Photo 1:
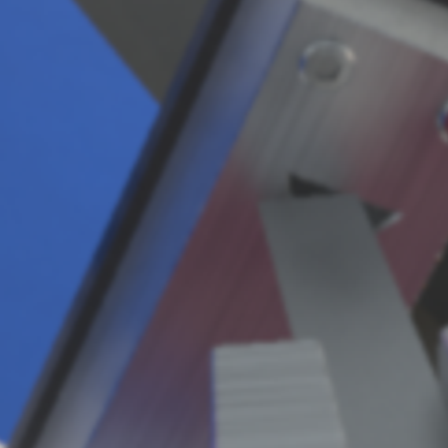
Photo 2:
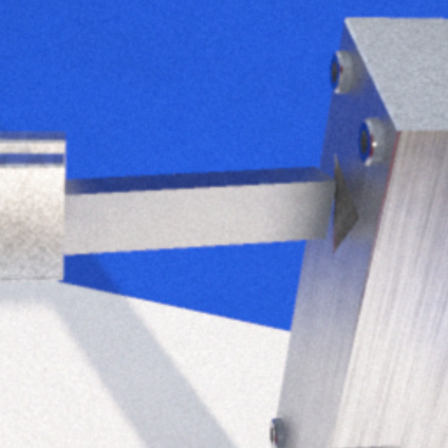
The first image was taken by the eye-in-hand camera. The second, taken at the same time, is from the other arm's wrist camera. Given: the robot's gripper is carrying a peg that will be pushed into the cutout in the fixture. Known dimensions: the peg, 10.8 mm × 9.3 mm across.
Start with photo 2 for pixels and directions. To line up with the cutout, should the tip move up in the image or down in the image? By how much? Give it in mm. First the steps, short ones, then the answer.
Tip at (325, 195), cutout at (341, 208)
Gap along the axis ≈ 1.7 mm
Pushed straight in, it lands at (337, 195)
Its miss has a component of 13.3 px up in the image
Scale that way ≈ 7.23 px/mm
Offset = 13.3 / 7.23 = 1.8 mm
=> 1.8 mm down

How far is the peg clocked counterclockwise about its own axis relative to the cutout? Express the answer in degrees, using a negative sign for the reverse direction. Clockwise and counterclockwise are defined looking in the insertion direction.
26

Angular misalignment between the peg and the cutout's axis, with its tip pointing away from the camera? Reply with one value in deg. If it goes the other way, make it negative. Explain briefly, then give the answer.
If it were straight, the peg would be seen about 76° from end-on
It's seen about 74° from end-on
Its back end leans 76 - 74 = 2° towards the camera, so its tip points away from the camera
=> 2

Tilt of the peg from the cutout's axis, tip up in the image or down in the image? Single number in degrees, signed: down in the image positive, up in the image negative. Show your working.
Tip at (325, 195)
30 mm back along its center line: (111, 207)
If it were straight, that would be at (110, 195)
The difference has a component of 11.3 px down in the image
At about 7.37 px/mm, that's 11.3 / 7.37 = 1.5 mm
Its back end leans asin(1.5 / 30) = 3° that way, so its tip points up in the image
=> -3

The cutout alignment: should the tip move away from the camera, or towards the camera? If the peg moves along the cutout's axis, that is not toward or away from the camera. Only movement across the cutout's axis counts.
towards
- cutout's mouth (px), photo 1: (328, 225)
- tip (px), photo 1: (307, 222)
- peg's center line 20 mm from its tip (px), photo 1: (340, 321)
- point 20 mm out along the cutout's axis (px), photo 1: (357, 315)
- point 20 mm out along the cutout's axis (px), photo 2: (197, 209)
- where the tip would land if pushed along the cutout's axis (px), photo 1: (305, 216)

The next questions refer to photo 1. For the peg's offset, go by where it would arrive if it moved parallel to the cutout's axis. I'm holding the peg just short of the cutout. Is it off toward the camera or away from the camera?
It's off toward the camera.

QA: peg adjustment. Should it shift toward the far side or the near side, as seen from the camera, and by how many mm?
Far side, 1.9 mm
